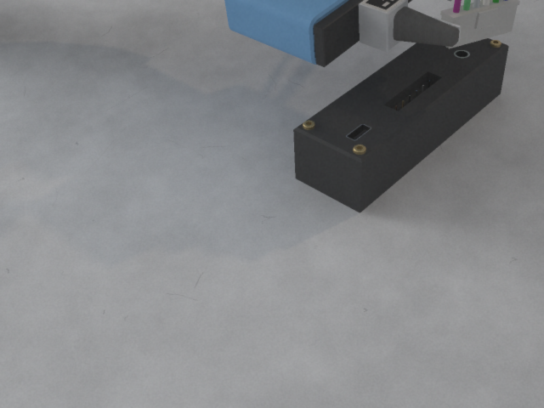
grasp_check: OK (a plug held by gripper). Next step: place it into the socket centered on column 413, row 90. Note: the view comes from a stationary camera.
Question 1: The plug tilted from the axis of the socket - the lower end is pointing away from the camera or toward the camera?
toward

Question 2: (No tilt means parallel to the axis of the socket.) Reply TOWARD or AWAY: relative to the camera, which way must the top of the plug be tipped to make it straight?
TOWARD

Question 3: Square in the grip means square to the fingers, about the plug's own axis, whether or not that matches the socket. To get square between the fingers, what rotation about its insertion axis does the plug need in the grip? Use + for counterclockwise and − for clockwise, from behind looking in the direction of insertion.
19°

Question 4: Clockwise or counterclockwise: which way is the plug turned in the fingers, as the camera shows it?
clockwise

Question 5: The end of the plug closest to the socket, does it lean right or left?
It leans left.

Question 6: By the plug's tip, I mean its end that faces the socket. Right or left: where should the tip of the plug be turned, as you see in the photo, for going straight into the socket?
right

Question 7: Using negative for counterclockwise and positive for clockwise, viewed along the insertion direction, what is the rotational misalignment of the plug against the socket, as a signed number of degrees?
+18°

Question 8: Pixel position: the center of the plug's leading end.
x=475, y=36

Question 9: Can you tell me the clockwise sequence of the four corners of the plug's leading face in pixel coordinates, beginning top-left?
x=437, y=41, x=499, y=25, x=511, y=31, x=448, y=49

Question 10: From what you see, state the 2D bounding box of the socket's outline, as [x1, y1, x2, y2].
[383, 71, 442, 111]

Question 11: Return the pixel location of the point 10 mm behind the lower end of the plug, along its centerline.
x=478, y=17

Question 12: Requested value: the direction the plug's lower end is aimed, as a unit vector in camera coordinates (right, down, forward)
[-0.01, 0.78, 0.62]

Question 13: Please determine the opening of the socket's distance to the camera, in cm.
40.9 cm

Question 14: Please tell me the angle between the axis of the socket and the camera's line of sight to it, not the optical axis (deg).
57

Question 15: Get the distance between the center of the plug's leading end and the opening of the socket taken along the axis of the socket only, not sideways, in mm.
33

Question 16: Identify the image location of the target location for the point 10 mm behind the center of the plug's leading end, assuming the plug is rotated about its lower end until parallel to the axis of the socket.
x=477, y=18

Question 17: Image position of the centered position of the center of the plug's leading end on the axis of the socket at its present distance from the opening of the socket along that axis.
x=418, y=33

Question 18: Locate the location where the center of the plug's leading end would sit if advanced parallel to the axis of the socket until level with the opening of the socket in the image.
x=466, y=94
